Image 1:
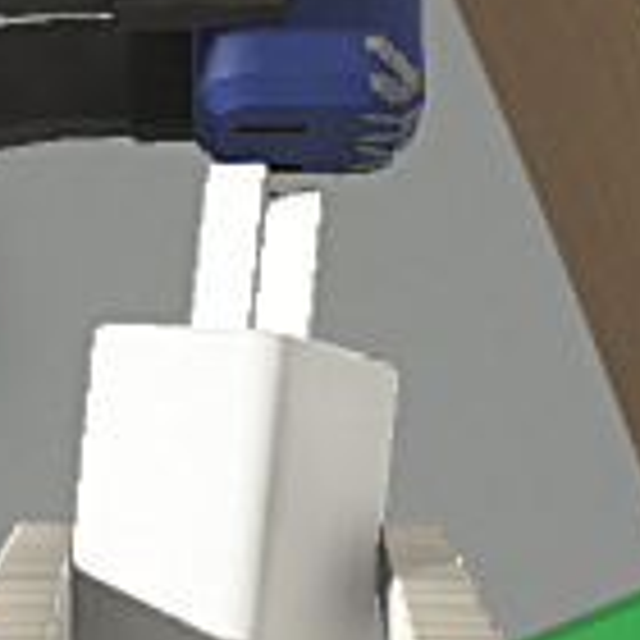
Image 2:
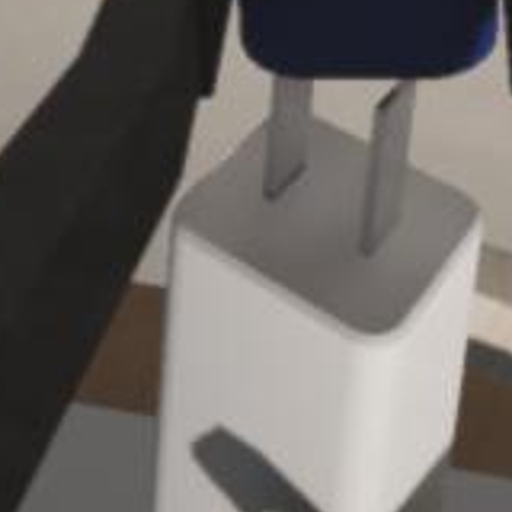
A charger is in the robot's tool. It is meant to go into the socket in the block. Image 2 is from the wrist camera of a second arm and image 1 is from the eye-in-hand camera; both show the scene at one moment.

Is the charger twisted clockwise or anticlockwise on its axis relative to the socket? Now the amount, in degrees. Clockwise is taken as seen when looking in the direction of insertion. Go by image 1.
Anticlockwise, 30 deg
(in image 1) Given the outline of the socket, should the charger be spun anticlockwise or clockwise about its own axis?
Clockwise
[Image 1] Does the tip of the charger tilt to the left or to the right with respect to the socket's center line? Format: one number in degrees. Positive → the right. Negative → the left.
+6
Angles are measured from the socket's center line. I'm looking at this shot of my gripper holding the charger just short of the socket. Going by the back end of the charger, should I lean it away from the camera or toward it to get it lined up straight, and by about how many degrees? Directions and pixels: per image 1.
Toward the camera, 6°
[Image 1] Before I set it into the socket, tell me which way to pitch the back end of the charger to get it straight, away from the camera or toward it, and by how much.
Toward the camera by 6°
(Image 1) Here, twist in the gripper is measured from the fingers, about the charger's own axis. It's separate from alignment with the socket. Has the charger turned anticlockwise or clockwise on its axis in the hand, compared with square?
Anticlockwise
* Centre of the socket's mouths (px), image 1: (269, 149)
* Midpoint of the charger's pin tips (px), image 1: (270, 178)
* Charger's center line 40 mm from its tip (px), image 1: (232, 547)
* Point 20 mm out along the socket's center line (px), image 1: (270, 327)
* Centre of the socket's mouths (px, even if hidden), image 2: (346, 40)
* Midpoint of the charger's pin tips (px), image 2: (346, 65)
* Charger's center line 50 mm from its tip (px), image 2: (305, 440)
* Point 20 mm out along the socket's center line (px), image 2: (350, 185)
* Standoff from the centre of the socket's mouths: 3 mm
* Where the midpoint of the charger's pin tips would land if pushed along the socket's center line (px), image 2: (345, 40)
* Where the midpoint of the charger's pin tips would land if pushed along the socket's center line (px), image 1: (269, 149)
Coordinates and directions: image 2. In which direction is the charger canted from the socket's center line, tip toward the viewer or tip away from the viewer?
Away
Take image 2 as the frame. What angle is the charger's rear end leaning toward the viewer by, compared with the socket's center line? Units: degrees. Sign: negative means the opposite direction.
+5
